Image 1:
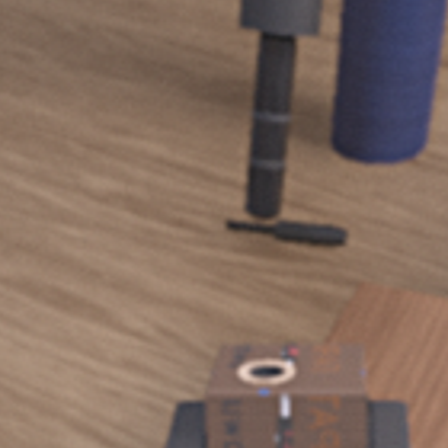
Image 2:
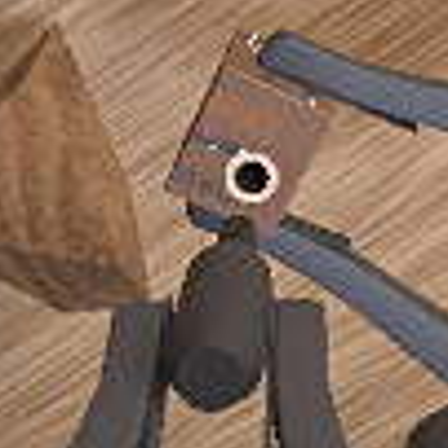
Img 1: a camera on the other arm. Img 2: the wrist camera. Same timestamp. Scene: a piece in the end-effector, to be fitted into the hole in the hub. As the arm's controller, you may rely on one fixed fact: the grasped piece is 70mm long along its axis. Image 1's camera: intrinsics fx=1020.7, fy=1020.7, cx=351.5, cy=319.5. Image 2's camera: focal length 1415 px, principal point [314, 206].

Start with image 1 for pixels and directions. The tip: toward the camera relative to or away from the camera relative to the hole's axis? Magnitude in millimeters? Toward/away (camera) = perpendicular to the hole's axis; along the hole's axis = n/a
0.0 mm
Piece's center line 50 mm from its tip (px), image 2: [220, 326]
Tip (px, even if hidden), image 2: [238, 231]
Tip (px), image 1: [262, 216]

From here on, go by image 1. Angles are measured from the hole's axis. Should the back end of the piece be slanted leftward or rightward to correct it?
It should be slanted leftward.

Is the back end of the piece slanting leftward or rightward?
It slants rightward.
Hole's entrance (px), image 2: [251, 177]
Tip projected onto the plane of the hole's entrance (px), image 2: [251, 177]
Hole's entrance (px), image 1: [266, 371]
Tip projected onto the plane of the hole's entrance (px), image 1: [266, 371]
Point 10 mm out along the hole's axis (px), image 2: [247, 195]
